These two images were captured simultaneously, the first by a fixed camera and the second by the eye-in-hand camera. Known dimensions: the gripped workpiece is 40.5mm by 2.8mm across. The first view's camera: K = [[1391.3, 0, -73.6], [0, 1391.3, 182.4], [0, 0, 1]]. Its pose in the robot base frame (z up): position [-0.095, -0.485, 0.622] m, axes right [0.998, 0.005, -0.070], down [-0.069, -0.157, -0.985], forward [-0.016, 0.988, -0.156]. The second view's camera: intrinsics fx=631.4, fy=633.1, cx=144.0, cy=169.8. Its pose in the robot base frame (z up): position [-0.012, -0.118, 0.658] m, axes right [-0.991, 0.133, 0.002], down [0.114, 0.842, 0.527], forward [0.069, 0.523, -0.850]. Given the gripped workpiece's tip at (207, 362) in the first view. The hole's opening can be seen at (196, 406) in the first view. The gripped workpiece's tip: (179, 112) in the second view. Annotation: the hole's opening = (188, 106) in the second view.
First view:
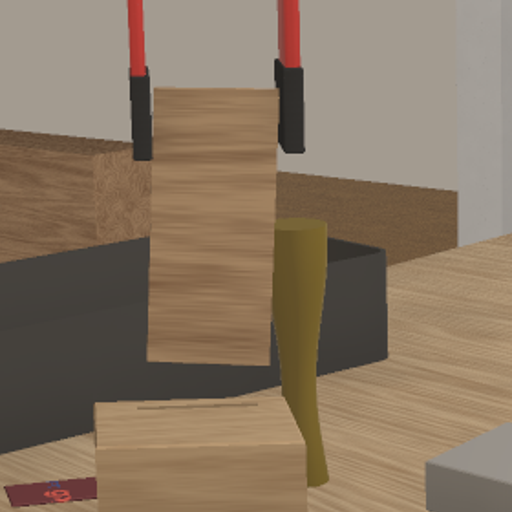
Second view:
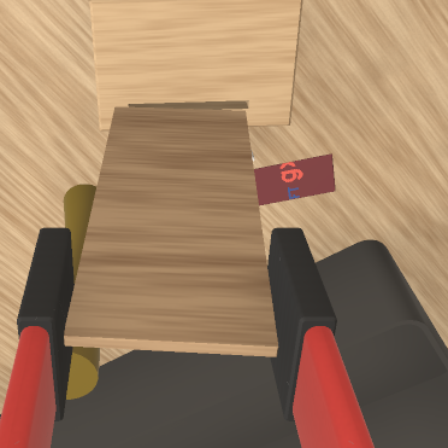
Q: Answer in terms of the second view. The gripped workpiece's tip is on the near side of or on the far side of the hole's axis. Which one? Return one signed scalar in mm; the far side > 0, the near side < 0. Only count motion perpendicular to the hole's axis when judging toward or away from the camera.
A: -7.1

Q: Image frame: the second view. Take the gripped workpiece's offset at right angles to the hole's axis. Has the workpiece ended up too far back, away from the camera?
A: No

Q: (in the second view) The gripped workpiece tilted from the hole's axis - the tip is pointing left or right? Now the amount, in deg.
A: right, 4°

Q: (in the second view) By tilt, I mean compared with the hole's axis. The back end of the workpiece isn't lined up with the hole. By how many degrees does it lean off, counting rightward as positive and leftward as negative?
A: -4°

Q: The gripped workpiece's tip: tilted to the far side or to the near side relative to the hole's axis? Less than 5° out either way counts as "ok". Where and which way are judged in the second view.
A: ok

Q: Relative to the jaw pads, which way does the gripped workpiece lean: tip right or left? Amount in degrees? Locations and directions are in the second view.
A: right, 4°

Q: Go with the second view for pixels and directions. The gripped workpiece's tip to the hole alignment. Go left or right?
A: right

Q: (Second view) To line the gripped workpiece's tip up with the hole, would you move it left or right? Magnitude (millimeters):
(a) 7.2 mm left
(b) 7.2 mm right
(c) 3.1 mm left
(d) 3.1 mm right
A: d

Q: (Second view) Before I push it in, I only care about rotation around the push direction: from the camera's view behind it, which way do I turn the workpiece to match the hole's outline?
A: Counterclockwise

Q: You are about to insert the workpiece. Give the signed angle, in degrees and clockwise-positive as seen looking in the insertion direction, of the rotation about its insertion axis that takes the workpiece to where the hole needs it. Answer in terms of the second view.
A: -2°
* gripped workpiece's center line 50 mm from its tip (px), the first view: (212, 217)
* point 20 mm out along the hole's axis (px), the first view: (194, 350)
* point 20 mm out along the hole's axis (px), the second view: (192, 134)
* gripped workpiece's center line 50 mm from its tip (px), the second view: (175, 209)
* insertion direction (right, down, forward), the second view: [0.00, -0.53, 0.85]
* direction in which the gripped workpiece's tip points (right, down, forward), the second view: [0.07, -0.55, 0.83]
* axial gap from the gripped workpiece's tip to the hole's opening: 17.5 mm
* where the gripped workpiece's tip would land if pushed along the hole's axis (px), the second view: (177, 88)
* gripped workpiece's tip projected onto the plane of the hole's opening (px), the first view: (209, 412)

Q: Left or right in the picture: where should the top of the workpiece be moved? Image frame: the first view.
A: Left

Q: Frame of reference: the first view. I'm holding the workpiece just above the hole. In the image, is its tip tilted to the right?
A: No
